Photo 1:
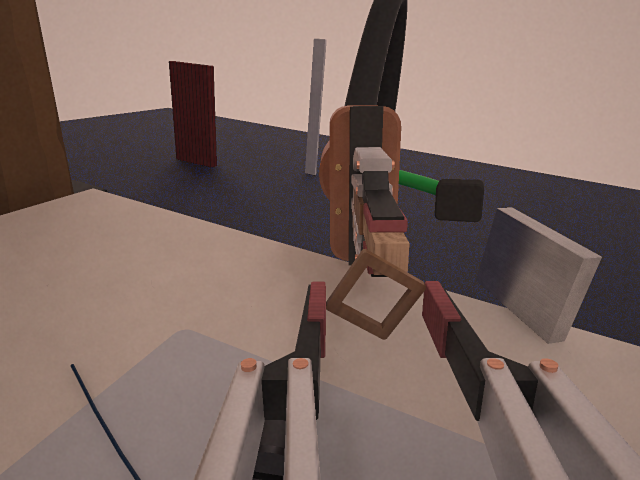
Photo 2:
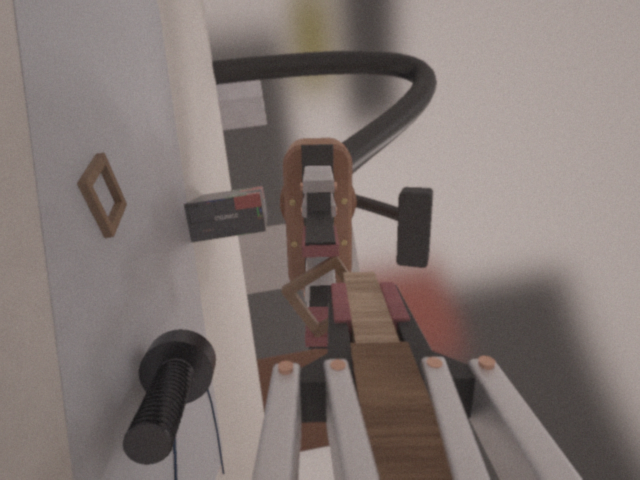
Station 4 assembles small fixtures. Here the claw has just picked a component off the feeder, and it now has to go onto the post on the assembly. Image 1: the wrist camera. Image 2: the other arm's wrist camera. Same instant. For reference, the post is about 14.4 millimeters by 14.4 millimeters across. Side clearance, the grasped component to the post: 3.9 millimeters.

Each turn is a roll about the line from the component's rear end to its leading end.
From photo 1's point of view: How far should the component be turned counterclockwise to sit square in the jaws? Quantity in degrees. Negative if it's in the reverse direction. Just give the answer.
32
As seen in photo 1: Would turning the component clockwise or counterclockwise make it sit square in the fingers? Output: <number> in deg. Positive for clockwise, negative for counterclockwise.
-32
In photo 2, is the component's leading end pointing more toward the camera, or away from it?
toward
